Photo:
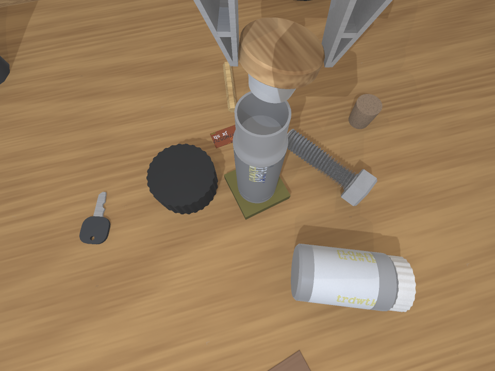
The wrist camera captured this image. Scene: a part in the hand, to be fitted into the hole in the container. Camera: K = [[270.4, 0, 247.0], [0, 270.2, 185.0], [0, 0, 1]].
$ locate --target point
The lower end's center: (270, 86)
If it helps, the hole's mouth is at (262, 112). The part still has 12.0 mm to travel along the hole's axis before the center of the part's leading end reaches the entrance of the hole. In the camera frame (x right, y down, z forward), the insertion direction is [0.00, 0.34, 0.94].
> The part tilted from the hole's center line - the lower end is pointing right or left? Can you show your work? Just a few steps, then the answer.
Lower end at (270, 86)
20 mm back along its center line: (281, 51)
If it were straight, that would be at (274, 55)
The difference has a component of 6.8 px right
At about 2.27 px/mm, that's 6.8 / 2.27 = 3.0 mm
Its rear end leans asin(3.0 / 20) = 9° that way, so its lower end points left
Answer: Left

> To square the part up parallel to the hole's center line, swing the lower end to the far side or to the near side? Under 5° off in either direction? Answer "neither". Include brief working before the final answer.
If it were straight, the part would be seen about 40° from end-on
It's seen about 50° from end-on
Its rear end leans 50 - 40 = 10° to the far side, so its lower end points to the near side
Answer: Far side

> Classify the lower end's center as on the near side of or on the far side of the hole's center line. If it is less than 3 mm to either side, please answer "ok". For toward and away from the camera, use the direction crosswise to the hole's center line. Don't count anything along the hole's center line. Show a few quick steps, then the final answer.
Lower end at (270, 86), hole at (262, 112)
Gap along the axis ≈ 12.0 mm
Pushed straight in, it lands at (268, 101)
Its miss has a component of 11.3 px to the far side
Scale that way ≈ 1.54 px/mm
Offset = 11.3 / 1.54 = 7.3 mm
Answer: Far side
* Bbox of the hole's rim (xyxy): [237, 91, 288, 134]
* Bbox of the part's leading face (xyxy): [248, 71, 292, 103]
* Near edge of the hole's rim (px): (260, 134)
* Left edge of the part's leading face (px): (248, 82)
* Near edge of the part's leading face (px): (269, 102)
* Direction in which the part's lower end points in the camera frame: [-0.16, 0.47, 0.87]
